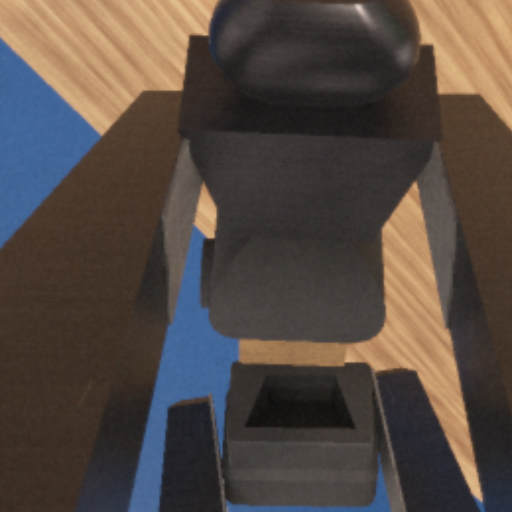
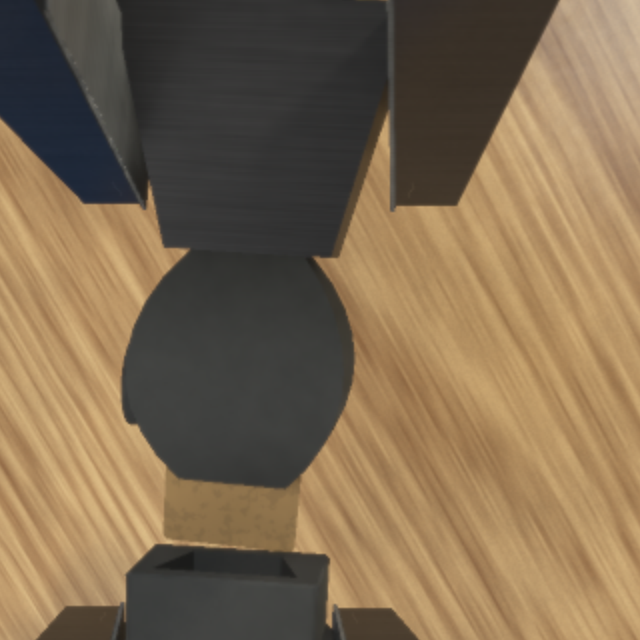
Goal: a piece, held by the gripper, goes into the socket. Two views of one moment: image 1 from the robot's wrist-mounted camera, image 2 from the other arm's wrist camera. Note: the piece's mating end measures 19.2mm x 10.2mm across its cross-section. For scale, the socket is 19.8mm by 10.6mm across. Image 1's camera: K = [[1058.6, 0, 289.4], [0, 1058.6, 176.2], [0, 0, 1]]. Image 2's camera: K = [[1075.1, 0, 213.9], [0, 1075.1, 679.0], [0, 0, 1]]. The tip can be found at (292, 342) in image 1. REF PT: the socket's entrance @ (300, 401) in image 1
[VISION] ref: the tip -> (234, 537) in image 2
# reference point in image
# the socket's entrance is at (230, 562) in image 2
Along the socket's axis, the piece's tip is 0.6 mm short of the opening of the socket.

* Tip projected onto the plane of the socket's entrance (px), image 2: (233, 541)
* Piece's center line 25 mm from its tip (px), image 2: (245, 362)
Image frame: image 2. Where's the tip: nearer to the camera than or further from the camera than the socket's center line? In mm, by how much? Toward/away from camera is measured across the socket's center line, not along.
12.1 mm further
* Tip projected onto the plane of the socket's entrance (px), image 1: (292, 343)
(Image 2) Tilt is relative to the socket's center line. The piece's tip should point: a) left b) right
b
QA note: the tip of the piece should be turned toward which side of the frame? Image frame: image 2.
Right
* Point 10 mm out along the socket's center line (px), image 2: (232, 490)
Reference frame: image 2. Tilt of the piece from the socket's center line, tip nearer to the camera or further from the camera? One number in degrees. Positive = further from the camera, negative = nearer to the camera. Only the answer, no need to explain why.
1
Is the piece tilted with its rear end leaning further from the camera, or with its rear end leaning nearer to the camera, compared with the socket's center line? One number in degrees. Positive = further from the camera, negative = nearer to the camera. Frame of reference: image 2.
-1
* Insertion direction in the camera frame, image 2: [-0.02, 0.93, 0.36]
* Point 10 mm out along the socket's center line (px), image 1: (300, 372)
